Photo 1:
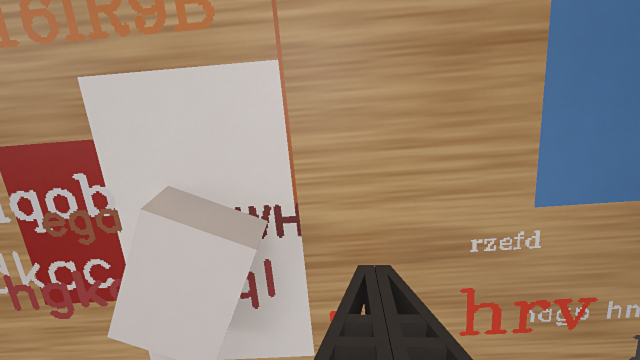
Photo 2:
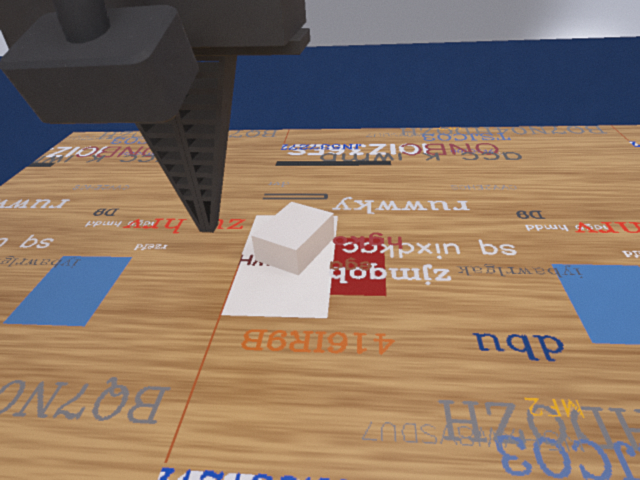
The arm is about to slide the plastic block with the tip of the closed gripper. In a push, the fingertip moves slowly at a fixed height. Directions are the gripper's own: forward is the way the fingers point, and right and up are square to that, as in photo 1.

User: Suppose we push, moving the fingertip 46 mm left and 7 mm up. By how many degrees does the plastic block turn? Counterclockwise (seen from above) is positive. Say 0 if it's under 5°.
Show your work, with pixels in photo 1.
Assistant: The push goes from (373, 278) to (194, 254).
In photo 1, it goes mostly left.
The center of mass is at (190, 277). Projected to the push's height, it's at (184, 286).
The push's line passes above the center of mass.
Pushing left, above the center of mass, turns it counterclockwise.
Answer: 36

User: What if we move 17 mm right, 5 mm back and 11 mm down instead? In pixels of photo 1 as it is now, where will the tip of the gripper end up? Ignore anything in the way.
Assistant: (441, 327)

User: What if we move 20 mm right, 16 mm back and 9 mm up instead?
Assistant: (474, 281)

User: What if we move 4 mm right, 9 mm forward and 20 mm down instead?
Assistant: (382, 320)
